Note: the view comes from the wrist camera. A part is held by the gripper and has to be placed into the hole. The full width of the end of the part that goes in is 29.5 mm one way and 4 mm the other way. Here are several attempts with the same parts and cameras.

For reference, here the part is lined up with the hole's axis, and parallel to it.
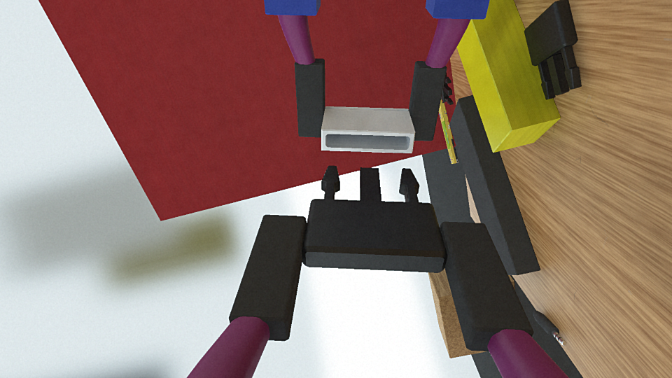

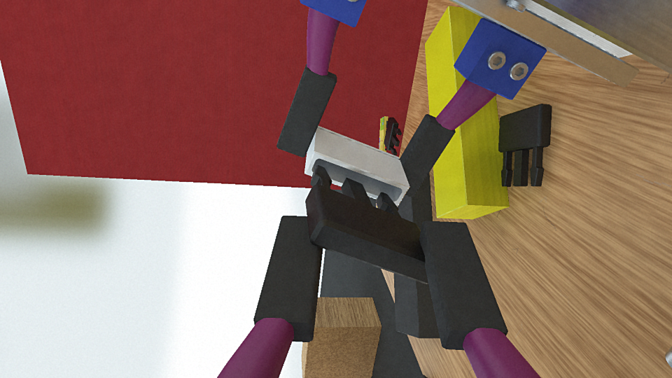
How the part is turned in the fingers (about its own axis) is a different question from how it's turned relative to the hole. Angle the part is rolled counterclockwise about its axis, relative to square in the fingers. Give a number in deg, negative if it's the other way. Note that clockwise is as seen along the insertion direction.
-26

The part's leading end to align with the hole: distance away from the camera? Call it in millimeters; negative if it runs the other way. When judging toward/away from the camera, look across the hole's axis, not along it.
-0.7

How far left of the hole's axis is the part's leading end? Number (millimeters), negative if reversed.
2.3

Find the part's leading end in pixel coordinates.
(351, 185)

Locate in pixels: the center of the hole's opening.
(357, 180)

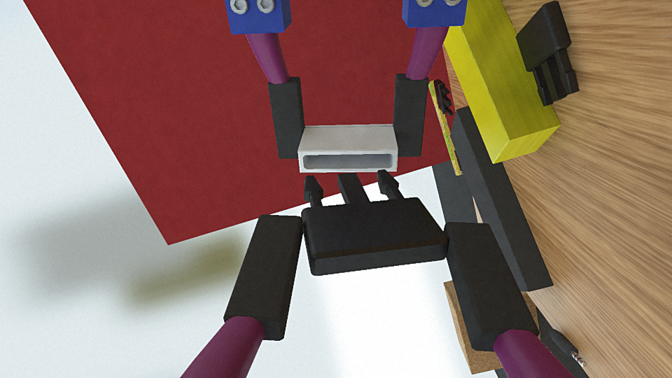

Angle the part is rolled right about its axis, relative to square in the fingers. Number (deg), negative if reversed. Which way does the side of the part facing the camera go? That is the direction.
0

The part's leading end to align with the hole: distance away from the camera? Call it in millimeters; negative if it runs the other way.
-0.4

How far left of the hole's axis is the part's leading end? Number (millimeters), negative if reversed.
0.3

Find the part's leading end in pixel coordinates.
(346, 177)

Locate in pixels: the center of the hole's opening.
(347, 161)

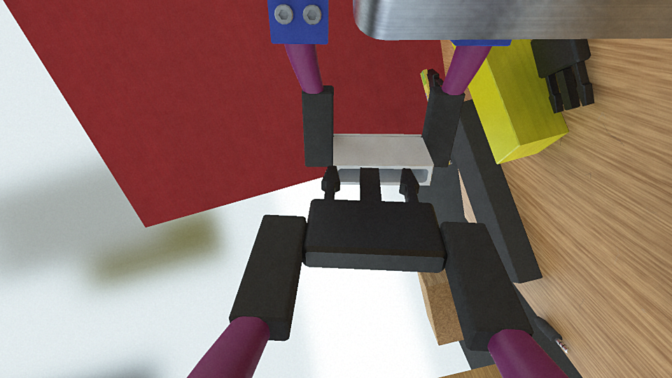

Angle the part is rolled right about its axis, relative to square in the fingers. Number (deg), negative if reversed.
0

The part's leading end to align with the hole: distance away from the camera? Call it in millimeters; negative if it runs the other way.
6.7

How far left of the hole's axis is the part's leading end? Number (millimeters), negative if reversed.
4.3

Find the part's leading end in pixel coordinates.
(368, 172)

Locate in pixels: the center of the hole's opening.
(382, 175)

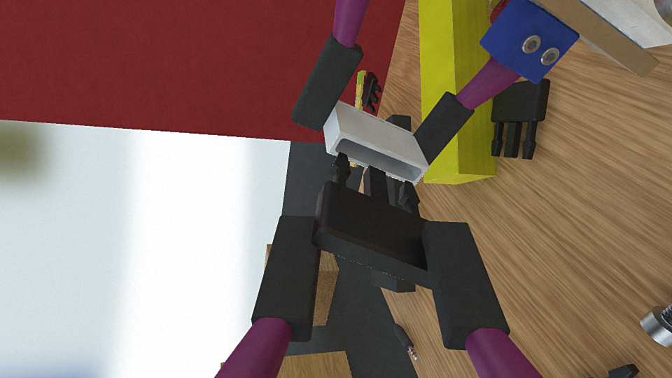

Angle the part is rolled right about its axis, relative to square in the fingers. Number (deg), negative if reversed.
24

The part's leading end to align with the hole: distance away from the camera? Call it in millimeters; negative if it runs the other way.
-1.8

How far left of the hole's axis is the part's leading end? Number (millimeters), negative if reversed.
2.9

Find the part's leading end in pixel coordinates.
(374, 172)

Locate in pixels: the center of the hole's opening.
(380, 160)

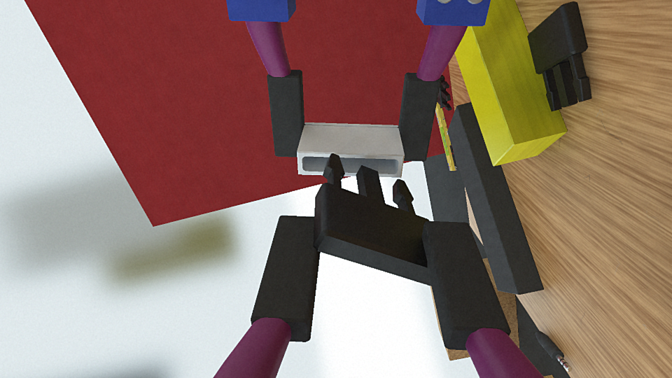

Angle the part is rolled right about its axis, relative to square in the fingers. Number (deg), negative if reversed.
24

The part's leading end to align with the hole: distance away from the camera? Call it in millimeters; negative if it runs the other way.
-1.5

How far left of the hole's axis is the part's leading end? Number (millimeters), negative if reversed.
-5.3

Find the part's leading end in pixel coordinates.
(366, 172)

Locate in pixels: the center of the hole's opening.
(350, 165)

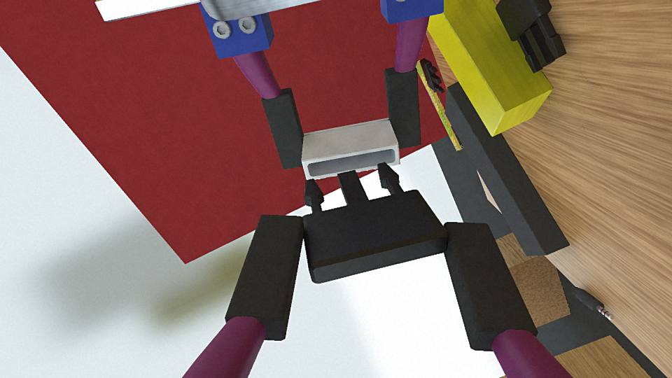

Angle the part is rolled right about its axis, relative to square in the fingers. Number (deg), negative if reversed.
-10

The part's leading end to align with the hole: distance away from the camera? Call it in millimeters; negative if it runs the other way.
2.3

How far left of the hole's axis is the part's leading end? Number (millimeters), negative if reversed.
2.1

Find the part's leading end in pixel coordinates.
(346, 176)

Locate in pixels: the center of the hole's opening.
(351, 163)

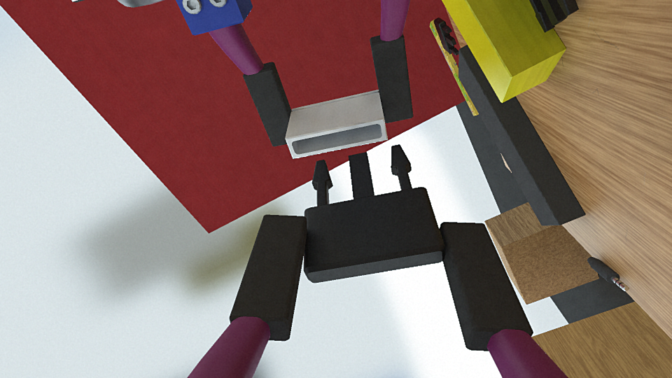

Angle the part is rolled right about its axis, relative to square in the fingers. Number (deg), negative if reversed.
-13

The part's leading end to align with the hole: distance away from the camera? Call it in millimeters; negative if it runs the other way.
1.1

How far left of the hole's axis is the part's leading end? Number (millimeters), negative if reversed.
-7.0

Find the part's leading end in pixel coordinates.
(358, 157)

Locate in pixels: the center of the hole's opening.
(336, 139)
